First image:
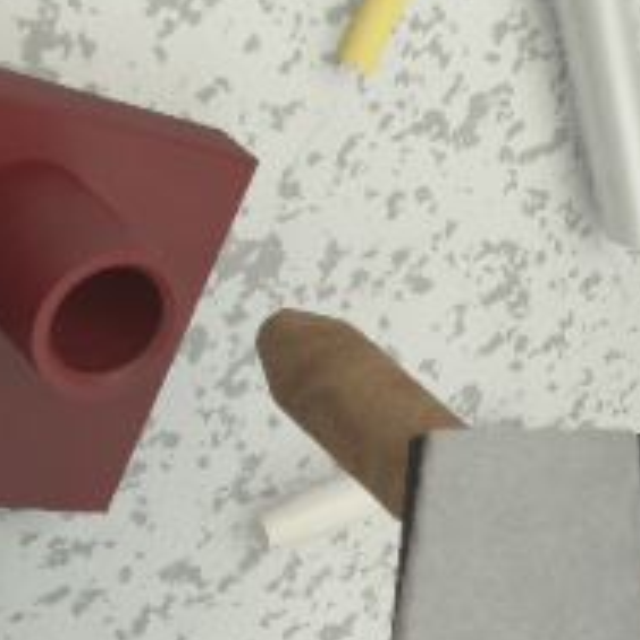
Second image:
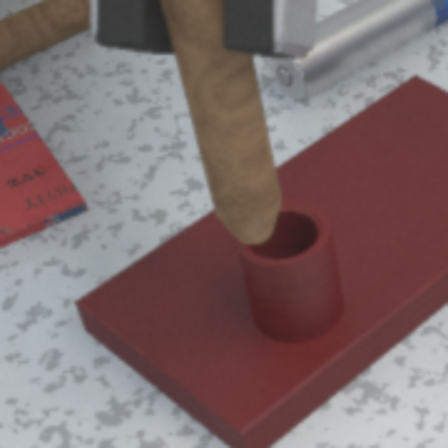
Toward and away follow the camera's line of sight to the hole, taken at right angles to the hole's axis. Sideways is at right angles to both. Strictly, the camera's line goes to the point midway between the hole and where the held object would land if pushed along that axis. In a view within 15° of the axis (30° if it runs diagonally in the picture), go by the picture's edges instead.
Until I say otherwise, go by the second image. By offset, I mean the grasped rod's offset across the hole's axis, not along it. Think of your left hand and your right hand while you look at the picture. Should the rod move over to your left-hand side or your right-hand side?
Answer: It should move over to the right-hand side.
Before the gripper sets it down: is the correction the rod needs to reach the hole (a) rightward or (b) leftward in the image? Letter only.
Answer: a
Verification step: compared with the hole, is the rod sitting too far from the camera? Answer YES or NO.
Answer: NO
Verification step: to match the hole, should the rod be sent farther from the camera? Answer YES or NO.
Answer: YES
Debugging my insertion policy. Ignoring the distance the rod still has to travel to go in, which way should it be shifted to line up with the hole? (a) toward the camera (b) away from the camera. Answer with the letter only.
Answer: b
